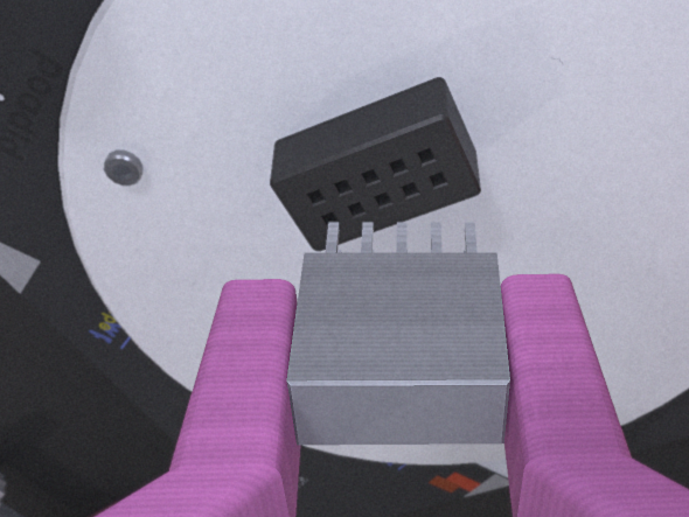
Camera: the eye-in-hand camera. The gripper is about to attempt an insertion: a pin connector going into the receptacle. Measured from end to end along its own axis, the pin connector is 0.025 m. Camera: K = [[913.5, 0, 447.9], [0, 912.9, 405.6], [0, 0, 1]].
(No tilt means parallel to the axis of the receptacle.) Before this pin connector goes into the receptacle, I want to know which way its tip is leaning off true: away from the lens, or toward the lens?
Away from the lens
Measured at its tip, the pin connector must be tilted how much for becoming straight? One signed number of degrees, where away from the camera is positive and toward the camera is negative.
-3°
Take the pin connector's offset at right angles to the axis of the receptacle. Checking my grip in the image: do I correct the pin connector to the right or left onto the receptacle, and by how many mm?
Left, 2.8 mm
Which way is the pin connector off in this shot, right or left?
It's off to the right.
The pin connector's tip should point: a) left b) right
a
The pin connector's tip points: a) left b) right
b
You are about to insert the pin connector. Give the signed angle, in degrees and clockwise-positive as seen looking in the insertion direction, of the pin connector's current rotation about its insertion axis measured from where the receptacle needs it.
+23°
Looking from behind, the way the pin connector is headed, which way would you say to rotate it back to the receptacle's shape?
Counterclockwise.
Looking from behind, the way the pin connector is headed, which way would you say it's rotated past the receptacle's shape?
Clockwise.
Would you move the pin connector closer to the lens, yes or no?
No
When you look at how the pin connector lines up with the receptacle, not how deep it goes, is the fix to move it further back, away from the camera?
Yes
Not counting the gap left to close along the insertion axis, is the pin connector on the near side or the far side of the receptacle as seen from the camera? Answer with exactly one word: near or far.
near
